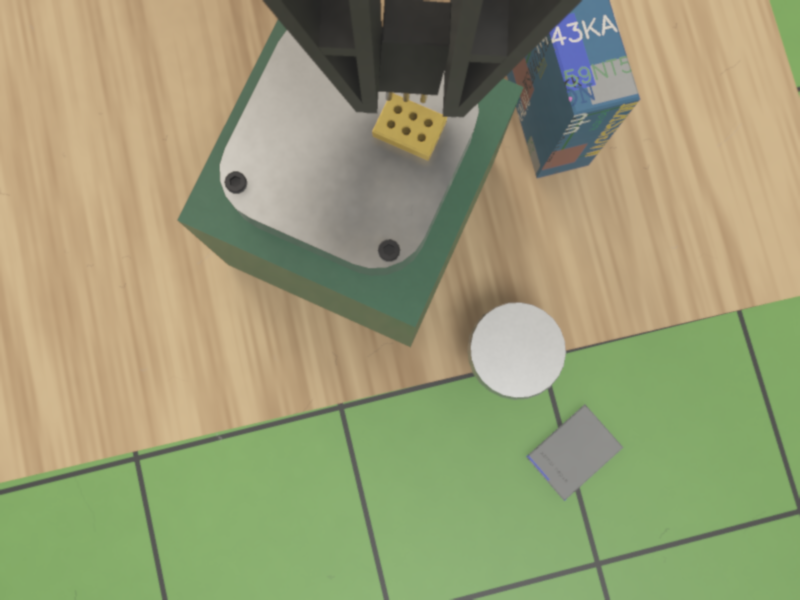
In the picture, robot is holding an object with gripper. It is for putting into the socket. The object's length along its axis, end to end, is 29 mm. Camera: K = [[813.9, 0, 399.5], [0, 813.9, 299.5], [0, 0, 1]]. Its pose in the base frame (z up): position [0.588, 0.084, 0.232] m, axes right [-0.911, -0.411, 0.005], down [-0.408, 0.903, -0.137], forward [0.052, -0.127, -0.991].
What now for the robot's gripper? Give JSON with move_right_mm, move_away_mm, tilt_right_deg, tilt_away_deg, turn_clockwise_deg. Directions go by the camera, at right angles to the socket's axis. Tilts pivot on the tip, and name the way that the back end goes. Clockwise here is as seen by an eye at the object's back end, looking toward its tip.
{"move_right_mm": 1.0, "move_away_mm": -4.5, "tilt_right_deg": -3, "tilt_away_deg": -1, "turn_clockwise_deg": 22}
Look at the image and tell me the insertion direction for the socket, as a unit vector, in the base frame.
[0.00, 0.00, -1.00]
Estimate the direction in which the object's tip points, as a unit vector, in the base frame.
[0.04, 0.04, -1.00]
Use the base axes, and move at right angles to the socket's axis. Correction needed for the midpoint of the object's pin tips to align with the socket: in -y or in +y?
+y
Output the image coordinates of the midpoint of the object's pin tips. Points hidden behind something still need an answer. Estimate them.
(406, 90)
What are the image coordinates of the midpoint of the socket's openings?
(409, 123)
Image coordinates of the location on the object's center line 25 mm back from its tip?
(415, 31)
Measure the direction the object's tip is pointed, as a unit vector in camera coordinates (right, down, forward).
[-0.06, 0.15, 0.99]
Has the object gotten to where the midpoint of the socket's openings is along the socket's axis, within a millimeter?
no
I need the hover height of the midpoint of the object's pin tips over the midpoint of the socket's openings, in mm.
6.4 mm
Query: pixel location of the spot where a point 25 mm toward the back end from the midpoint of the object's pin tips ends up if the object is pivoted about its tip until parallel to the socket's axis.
(408, 34)
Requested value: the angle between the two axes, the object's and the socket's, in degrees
3°
